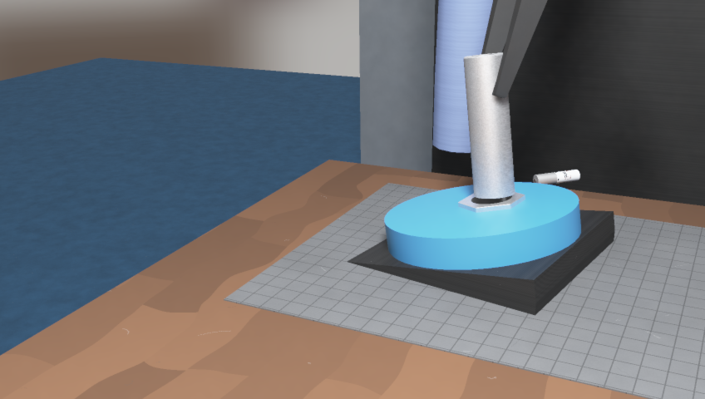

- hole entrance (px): [491, 198]
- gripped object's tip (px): [494, 194]
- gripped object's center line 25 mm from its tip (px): [492, 161]
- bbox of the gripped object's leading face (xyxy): [474, 189, 515, 198]
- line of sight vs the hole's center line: 75 deg
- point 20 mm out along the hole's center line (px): [488, 172]
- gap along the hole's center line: 3 mm
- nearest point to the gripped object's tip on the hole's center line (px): [490, 194]
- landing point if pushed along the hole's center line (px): [494, 198]
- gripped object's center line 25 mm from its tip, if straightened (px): [491, 161]

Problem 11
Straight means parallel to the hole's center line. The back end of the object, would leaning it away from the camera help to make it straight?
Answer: No

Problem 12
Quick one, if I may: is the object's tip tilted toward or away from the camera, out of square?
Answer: Toward

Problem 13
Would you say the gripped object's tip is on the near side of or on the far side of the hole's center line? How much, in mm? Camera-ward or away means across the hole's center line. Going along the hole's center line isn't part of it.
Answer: Can't tell exactly from this view: probably between 9 mm to the near side and 4 mm to the far side. A closer look or another angle would help.
